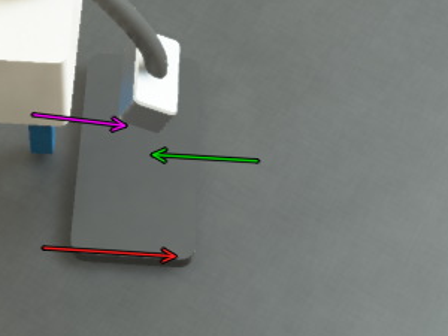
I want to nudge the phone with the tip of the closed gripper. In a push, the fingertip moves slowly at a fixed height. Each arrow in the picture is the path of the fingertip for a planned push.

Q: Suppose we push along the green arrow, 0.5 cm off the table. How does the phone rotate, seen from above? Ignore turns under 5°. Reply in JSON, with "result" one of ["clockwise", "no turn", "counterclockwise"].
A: {"result": "no turn"}
